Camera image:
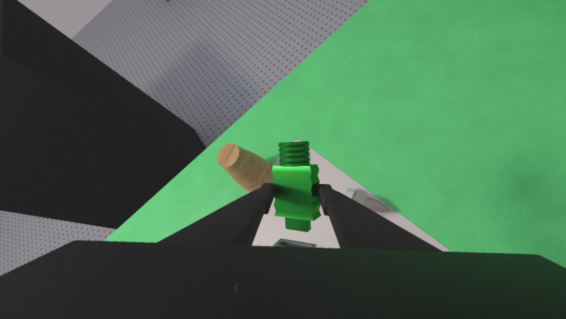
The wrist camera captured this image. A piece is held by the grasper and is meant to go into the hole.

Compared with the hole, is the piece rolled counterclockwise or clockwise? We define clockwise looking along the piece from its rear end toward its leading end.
Clockwise

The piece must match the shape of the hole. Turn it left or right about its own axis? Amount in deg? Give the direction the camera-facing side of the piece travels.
8 degrees right

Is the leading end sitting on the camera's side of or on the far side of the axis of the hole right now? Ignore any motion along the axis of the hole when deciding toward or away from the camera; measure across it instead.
Far side

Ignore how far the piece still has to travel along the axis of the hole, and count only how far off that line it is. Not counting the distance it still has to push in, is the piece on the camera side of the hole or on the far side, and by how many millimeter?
On the far side, 22 mm.

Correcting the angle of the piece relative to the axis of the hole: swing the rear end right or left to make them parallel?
Right

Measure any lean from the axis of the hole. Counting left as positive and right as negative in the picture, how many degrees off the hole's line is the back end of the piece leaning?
3°

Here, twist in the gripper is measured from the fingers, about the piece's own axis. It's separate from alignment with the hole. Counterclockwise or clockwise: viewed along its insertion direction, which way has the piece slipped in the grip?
It has slipped clockwise in the grip.

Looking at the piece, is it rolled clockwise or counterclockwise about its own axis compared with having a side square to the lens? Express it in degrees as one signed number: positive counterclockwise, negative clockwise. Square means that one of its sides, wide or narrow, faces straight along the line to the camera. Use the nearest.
-28

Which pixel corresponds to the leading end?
(298, 229)

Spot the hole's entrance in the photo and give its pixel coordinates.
(294, 244)

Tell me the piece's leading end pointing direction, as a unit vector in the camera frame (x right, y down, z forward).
[0.05, 1.00, 0.08]

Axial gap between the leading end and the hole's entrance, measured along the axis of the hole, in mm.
2 mm

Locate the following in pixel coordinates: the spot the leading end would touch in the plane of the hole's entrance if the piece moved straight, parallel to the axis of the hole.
(298, 232)

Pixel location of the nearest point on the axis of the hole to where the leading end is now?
(294, 241)

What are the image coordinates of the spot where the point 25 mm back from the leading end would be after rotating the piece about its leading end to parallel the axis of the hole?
(298, 195)
